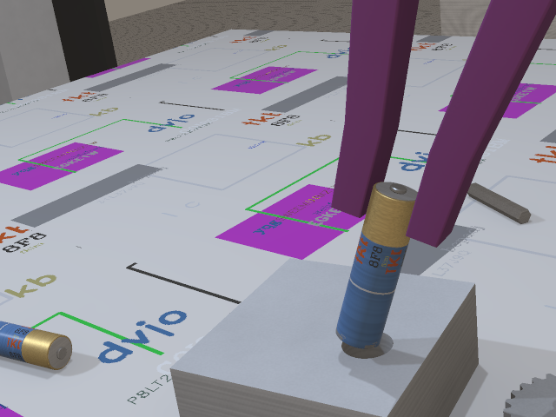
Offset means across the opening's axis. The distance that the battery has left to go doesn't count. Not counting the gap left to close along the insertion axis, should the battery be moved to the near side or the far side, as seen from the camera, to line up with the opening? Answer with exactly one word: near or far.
far
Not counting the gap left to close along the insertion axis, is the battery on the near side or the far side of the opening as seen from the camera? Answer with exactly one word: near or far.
near
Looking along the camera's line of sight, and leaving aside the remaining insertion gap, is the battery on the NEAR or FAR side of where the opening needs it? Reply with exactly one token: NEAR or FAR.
NEAR
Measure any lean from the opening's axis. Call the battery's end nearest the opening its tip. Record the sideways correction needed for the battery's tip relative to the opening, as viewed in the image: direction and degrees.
Right, 18.5°
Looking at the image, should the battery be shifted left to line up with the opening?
No
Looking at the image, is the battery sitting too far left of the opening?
Yes
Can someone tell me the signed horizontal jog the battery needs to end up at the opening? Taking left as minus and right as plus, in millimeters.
+2.8 mm
